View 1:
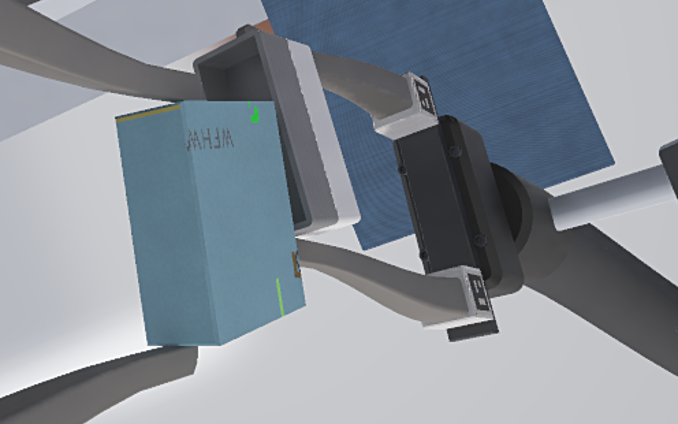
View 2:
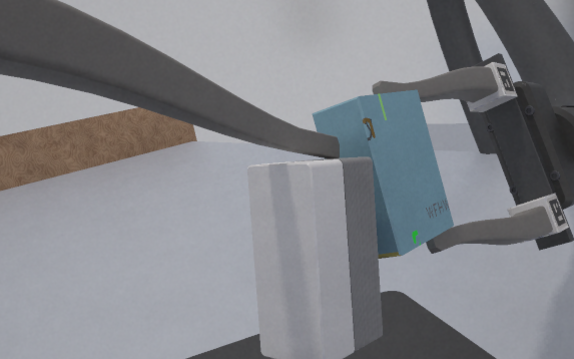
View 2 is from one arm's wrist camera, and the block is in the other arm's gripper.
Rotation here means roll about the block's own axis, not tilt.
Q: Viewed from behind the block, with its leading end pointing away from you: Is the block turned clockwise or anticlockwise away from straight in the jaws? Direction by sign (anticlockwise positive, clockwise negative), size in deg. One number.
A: +8

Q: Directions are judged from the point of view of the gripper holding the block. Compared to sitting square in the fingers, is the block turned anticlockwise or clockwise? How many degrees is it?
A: Anticlockwise, 8 degrees
